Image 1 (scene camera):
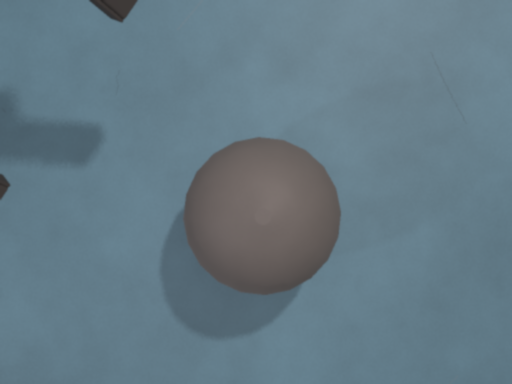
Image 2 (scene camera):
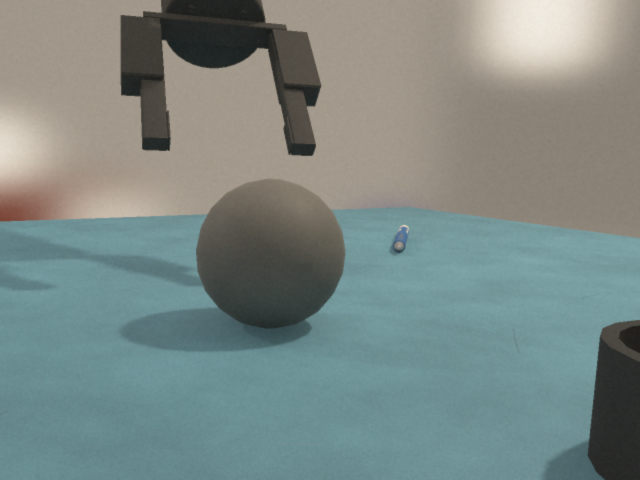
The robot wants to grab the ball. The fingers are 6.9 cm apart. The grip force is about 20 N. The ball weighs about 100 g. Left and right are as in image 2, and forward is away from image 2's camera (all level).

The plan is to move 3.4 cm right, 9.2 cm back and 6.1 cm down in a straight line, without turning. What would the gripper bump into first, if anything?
The ball
